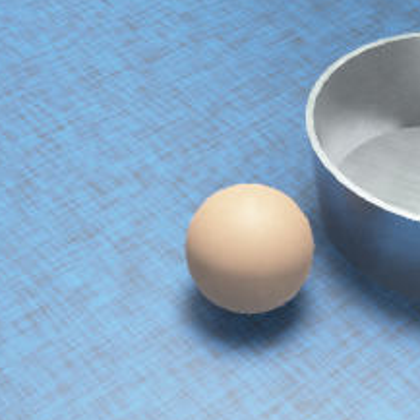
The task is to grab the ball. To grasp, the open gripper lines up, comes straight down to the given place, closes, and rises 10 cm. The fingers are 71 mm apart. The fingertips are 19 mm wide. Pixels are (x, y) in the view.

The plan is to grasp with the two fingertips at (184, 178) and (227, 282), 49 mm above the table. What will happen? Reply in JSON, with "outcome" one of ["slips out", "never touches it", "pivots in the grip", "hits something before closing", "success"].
{"outcome": "slips out"}
